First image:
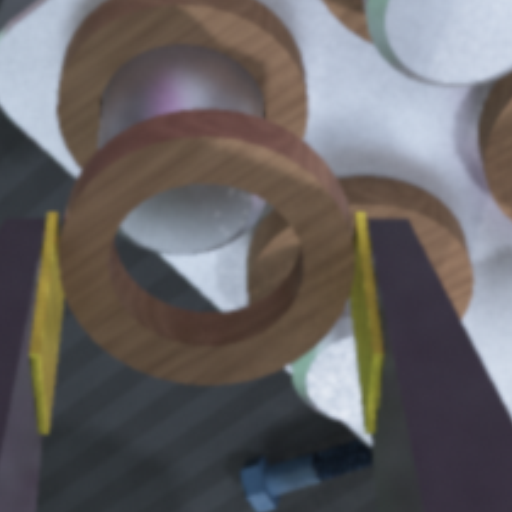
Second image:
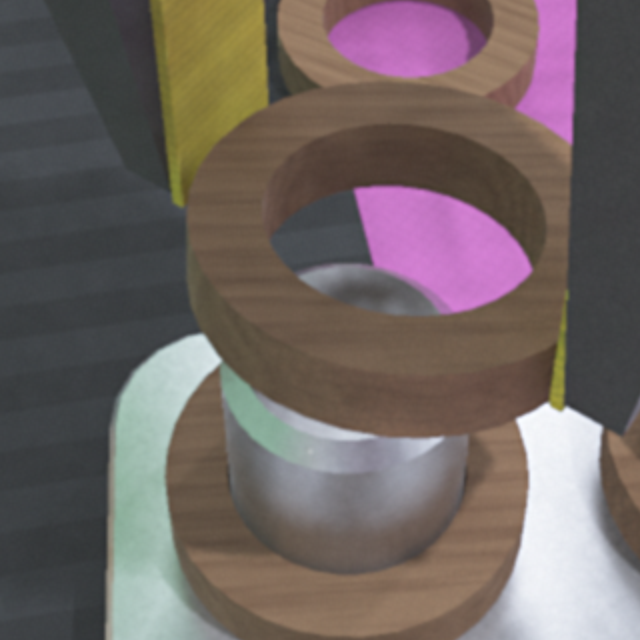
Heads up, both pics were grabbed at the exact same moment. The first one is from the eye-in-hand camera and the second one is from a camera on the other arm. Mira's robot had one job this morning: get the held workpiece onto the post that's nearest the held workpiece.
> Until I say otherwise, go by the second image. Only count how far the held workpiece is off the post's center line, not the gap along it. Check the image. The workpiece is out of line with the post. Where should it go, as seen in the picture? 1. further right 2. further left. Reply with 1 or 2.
2

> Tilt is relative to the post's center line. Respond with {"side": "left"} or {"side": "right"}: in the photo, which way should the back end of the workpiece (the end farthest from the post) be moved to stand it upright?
{"side": "left"}

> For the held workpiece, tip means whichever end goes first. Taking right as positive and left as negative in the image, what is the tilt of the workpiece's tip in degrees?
-3°

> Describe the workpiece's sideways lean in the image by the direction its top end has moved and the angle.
Right, 3°

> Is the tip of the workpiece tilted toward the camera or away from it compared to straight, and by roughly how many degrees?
Toward the camera, 7°
